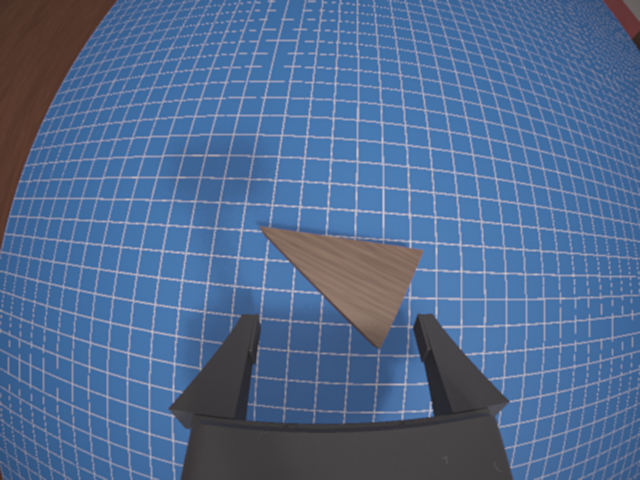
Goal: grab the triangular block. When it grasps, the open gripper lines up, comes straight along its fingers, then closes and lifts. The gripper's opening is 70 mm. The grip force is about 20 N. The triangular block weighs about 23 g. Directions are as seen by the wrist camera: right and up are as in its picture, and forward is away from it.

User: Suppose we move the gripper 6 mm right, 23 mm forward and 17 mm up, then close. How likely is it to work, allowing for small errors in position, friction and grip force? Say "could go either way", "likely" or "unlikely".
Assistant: could go either way

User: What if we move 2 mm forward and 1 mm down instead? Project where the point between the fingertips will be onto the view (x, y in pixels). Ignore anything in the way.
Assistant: (338, 323)

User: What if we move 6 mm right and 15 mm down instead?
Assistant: (351, 353)
